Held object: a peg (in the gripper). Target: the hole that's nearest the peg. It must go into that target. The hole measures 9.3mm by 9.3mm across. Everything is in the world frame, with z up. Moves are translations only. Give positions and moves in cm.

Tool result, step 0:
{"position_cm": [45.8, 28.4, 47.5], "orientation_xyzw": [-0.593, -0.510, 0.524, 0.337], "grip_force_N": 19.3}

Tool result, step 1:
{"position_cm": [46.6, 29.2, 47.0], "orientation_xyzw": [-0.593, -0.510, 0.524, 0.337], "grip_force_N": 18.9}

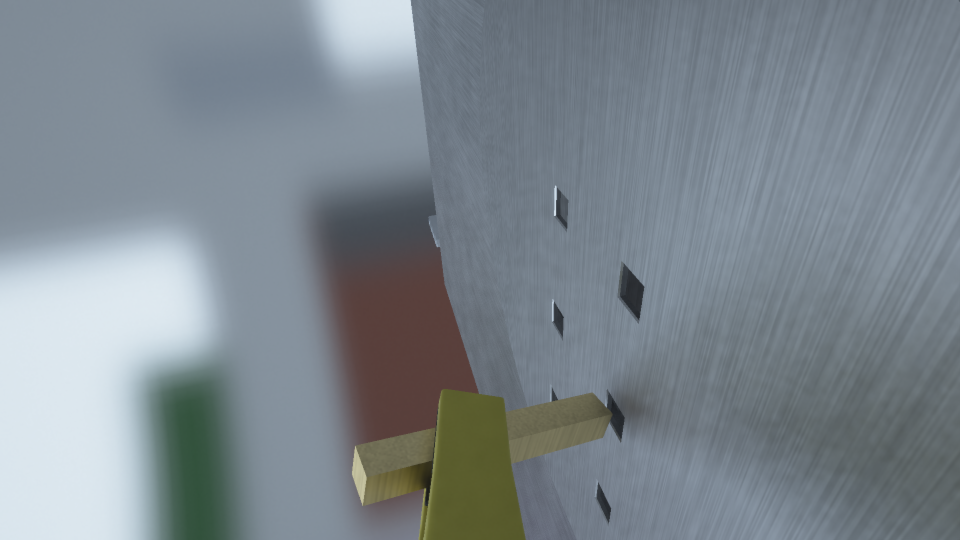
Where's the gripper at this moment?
[46.6, 29.2, 47.0]

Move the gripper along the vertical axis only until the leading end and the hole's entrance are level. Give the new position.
[46.6, 29.2, 46.6]

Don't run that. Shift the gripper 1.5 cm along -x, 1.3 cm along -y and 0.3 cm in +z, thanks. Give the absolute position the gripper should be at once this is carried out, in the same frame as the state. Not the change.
[45.1, 27.9, 47.3]
